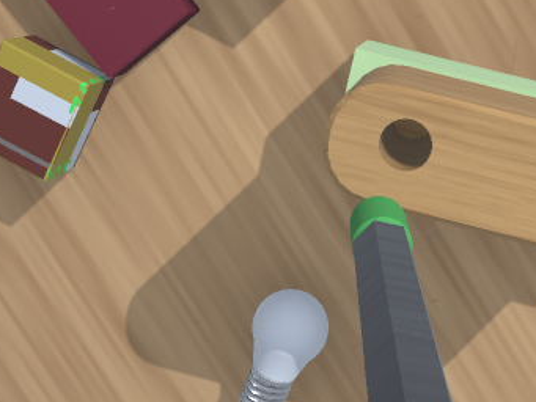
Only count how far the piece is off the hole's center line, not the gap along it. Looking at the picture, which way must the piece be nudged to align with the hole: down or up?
Up

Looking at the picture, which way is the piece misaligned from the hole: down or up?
Down

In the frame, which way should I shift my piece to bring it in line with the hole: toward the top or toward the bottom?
top

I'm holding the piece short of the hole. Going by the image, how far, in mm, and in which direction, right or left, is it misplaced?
3.5 mm, left

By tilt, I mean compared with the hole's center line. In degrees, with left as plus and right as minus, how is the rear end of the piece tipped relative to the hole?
-8°

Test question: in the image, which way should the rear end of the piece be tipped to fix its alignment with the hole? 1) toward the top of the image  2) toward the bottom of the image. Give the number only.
1
